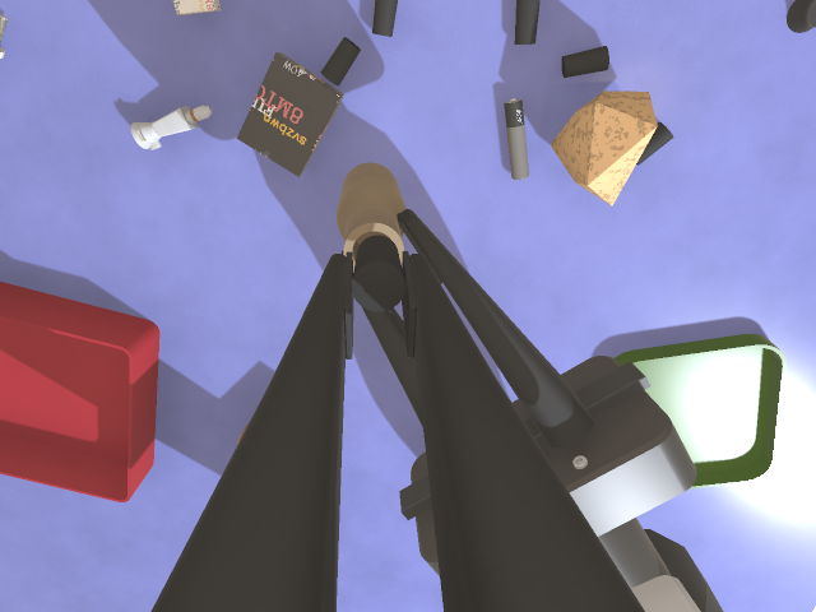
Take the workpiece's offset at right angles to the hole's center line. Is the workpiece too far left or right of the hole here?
right
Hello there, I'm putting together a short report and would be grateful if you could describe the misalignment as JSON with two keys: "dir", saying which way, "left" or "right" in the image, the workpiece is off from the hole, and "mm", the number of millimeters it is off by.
{"dir": "right", "mm": 1.0}
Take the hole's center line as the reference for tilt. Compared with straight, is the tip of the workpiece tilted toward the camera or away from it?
The tip is tilted 2° toward the camera.
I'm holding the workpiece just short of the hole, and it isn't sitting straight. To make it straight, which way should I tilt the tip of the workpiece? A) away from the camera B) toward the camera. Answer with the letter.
A
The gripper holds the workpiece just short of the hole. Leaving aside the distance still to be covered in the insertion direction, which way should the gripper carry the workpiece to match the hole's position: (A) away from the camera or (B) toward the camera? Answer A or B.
A
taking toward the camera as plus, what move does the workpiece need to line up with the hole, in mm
-1.3 mm
